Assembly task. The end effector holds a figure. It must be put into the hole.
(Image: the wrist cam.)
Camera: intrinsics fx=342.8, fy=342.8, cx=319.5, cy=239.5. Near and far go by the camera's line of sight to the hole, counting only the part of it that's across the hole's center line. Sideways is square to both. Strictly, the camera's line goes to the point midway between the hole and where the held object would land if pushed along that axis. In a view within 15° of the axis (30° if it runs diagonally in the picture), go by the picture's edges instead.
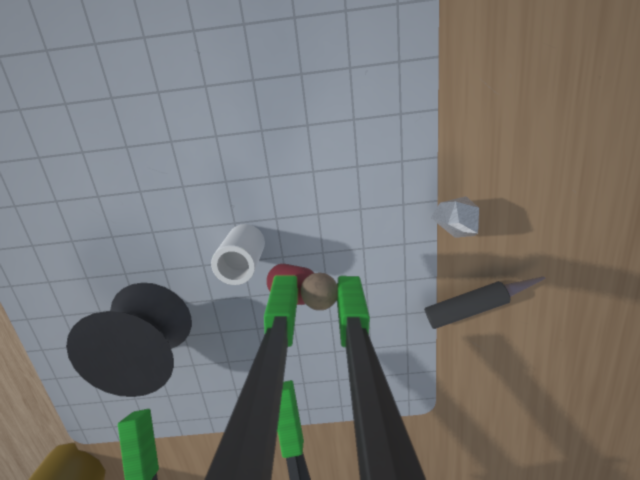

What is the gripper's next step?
Swing the figure's tail end 19.8° to the left and 29.2° further from the camera, pivoting on its leading end. Shift the figure 27.1 mm to the left and 11.9 mm further from the camera. Then slide it straight in.

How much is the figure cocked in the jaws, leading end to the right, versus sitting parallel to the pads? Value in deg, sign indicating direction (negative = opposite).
-29.0
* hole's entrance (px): [233, 266]
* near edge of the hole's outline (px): [237, 252]
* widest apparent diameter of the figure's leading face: 32 px
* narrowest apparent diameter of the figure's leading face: 29 px
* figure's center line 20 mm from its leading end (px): [298, 285]
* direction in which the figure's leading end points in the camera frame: [-0.49, -0.02, 0.87]
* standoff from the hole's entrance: 18.8 mm
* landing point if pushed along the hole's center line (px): [285, 264]
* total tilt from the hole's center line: 34.8°
